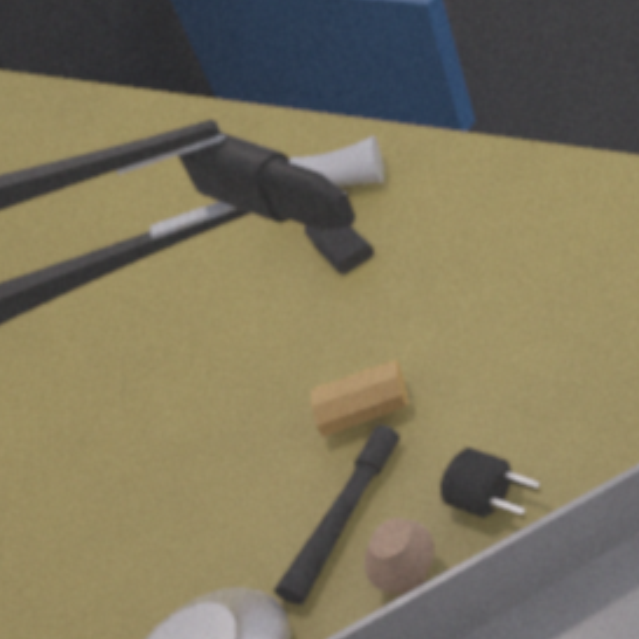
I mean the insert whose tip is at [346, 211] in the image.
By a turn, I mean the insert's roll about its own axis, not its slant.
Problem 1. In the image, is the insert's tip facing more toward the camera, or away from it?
Toward
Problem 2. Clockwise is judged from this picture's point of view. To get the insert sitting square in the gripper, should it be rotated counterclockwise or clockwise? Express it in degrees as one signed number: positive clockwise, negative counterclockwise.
1
